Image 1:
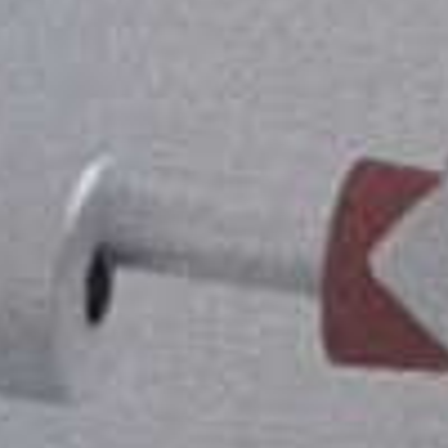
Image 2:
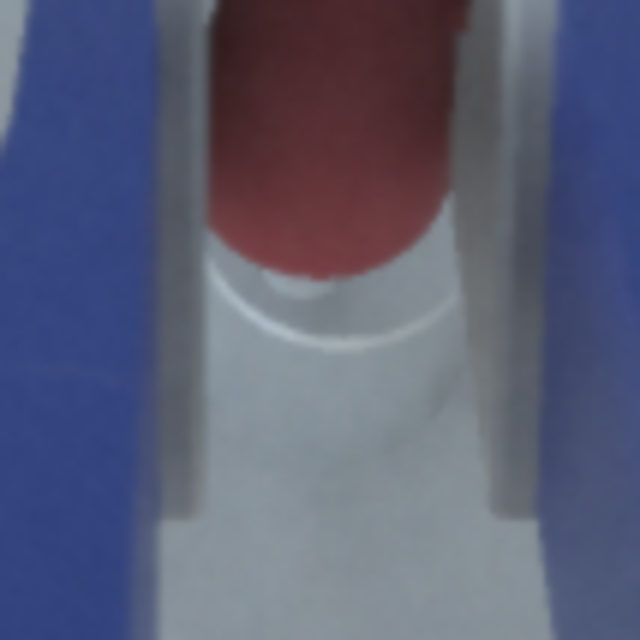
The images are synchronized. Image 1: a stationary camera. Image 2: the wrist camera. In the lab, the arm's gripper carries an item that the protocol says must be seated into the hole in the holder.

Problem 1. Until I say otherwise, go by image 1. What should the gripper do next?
Move the item 3.4 mm toward the bottom of the picture and 0.6 mm nearer to the camera. Then slide it straight in.

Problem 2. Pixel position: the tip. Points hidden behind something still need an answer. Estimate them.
(113, 227)

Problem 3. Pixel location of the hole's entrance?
(99, 282)

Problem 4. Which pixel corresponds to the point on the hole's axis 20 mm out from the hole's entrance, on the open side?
(425, 328)

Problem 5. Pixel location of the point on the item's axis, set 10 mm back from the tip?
(273, 250)

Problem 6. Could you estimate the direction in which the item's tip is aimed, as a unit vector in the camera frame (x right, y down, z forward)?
[-0.94, -0.13, 0.31]

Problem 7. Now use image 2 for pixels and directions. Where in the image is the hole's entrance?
(341, 197)

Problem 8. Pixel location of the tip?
(303, 251)

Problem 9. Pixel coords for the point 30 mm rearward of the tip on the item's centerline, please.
(335, 17)

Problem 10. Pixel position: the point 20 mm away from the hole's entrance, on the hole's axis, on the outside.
(356, 44)

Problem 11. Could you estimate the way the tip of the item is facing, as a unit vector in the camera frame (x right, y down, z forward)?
[-0.02, 0.48, 0.88]

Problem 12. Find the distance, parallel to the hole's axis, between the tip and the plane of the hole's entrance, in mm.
0.2 mm

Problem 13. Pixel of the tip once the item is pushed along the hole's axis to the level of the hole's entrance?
(303, 253)

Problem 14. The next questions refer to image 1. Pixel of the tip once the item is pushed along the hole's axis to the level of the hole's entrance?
(110, 226)

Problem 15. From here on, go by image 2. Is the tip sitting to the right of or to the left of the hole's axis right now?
left

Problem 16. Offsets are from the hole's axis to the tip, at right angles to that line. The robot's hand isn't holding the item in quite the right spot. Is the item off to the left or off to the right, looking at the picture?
It's off to the left.
